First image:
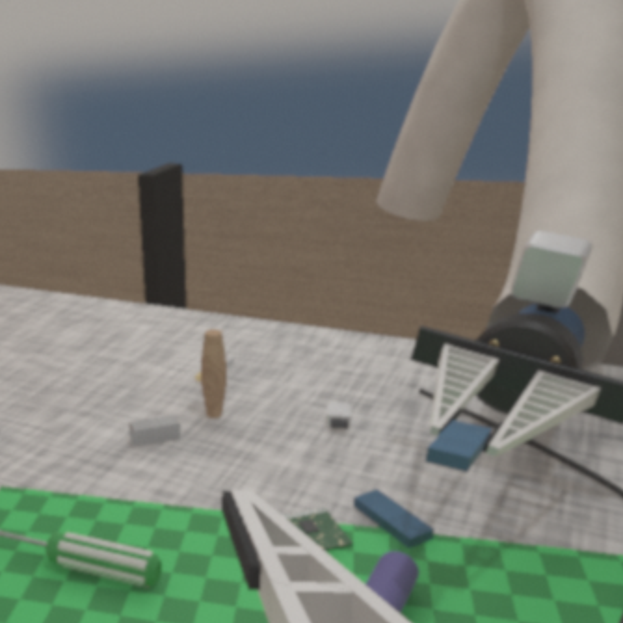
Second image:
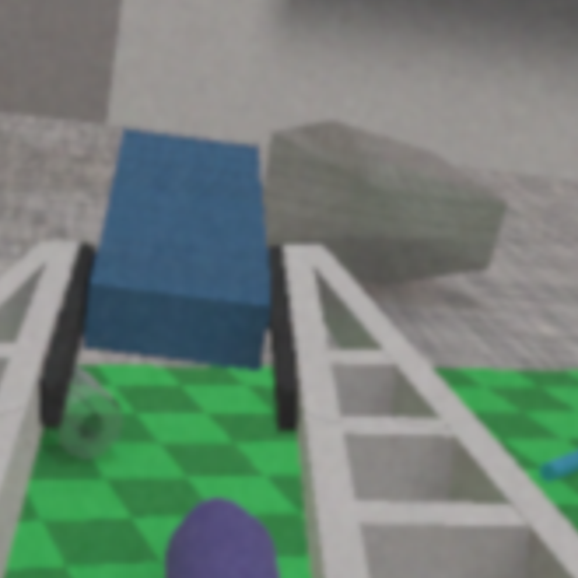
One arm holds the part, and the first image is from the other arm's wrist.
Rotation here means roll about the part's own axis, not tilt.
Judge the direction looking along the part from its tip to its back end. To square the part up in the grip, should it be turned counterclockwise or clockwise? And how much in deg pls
clockwise, 7°
